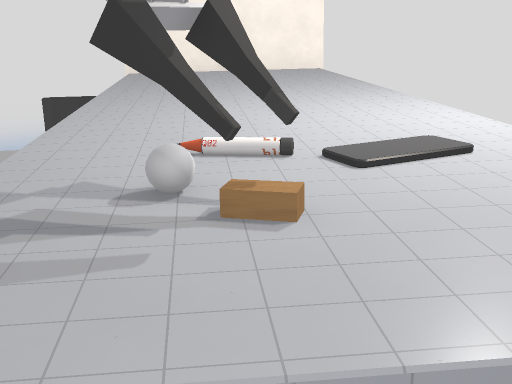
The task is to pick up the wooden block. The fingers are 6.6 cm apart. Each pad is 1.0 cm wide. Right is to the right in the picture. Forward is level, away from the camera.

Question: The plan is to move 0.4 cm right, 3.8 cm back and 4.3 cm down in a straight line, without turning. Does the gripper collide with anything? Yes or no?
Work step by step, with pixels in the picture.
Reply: Path of the gripper's tip: (265, 126) to (274, 201)
Height above the table: 6.1 cm to 1.8 cm
After 4.9 cm, a finger hits the wooden block at (296, 182).
Answer: Yes
